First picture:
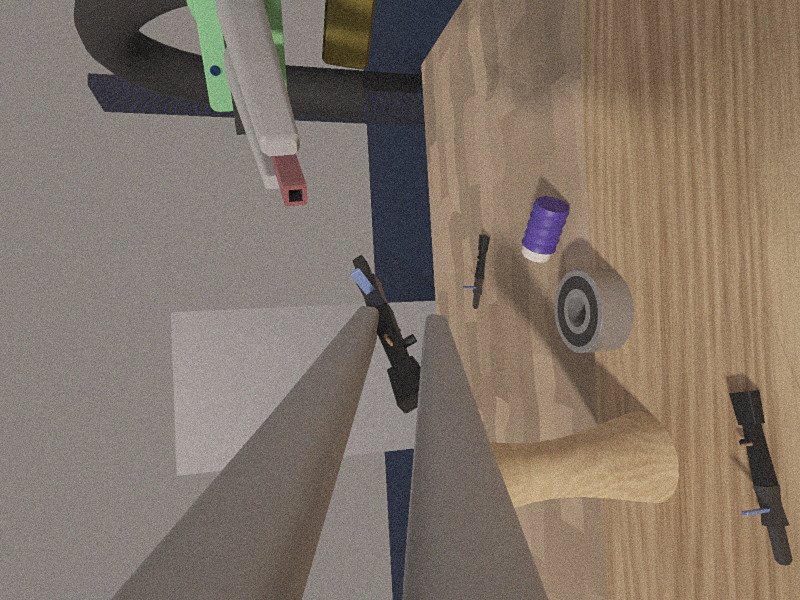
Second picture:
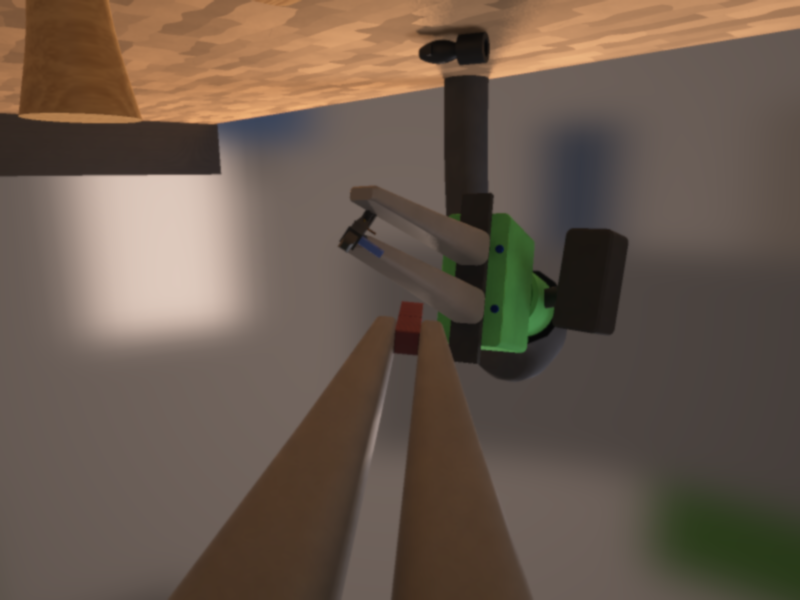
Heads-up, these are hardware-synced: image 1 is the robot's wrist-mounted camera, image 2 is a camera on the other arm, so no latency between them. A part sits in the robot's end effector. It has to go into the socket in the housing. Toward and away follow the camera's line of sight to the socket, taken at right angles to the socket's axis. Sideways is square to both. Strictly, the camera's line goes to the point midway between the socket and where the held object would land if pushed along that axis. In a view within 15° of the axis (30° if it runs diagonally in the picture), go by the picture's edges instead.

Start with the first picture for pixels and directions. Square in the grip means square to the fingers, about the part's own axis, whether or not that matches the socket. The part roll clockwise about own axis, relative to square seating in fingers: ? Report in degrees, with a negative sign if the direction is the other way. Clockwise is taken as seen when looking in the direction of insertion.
-30

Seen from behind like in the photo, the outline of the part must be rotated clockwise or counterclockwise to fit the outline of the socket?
clockwise

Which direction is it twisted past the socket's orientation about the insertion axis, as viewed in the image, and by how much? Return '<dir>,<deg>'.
counterclockwise,30

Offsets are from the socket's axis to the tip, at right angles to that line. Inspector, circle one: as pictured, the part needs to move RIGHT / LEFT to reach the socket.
Left

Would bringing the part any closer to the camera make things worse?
No

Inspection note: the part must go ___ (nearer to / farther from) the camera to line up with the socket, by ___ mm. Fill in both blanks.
Nearer to, 26.7 mm

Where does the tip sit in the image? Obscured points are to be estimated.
(358, 258)

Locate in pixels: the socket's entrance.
(295, 195)

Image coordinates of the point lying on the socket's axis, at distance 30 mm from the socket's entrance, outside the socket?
(315, 257)

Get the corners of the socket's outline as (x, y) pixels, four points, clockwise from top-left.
(288, 190), (302, 188), (302, 200), (289, 202)

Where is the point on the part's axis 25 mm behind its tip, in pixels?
(380, 311)

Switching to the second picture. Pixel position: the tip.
(344, 246)

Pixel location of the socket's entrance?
(411, 312)

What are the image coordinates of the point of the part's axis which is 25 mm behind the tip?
(356, 232)

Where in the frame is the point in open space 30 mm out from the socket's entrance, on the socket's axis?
(416, 286)

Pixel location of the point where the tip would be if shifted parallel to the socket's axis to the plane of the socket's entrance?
(342, 249)

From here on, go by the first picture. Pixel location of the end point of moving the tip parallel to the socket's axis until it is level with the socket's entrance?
(355, 250)

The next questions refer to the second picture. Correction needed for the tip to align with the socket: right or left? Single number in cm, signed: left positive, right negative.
-2.73

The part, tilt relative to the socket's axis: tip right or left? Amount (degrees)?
0°

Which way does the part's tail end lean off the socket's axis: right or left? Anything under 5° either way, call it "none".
none
